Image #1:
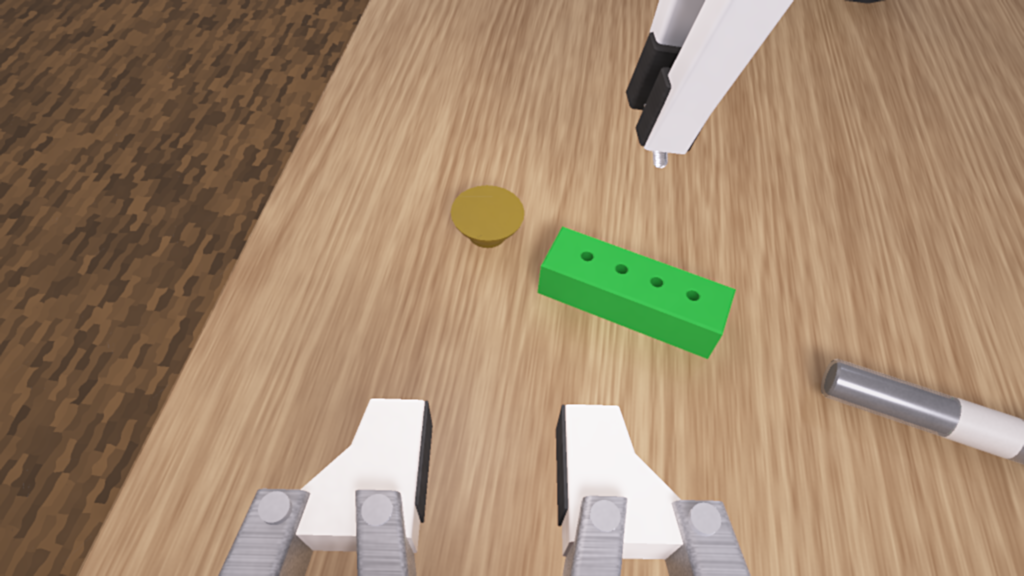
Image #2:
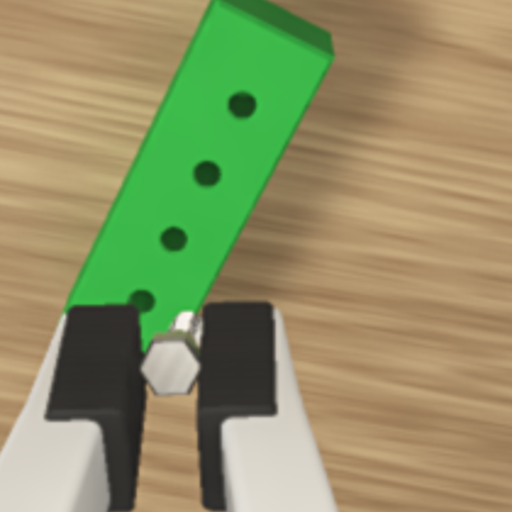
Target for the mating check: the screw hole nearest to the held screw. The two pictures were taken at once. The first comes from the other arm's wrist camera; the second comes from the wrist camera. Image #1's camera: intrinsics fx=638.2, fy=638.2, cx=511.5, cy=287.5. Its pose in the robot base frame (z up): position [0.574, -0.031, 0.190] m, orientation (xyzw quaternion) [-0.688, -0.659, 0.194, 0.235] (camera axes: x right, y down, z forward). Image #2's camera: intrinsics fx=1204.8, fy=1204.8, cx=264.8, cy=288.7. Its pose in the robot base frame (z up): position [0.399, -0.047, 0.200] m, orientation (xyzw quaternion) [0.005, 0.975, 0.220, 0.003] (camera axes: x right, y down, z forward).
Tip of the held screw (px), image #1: [660, 163]
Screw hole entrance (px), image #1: [621, 268]
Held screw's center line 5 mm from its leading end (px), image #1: [660, 152]
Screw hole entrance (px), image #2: [207, 174]
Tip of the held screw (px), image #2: [188, 327]
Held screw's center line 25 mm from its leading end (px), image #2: [171, 365]
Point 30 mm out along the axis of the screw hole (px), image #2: [199, 233]
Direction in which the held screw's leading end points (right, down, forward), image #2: [0.03, -0.17, 0.98]
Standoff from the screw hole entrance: 61.6 mm
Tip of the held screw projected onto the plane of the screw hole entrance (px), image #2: [206, 185]
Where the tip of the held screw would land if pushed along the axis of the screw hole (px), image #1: [627, 268]
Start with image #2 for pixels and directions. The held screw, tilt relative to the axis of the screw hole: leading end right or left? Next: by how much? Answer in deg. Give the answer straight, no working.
Right, 3.5 degrees
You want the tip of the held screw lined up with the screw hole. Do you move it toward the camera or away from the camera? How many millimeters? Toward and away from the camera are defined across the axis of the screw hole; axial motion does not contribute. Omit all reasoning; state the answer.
Toward, 2.3 mm
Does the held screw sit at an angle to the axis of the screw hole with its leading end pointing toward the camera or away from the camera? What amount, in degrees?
Away, 15.1 degrees
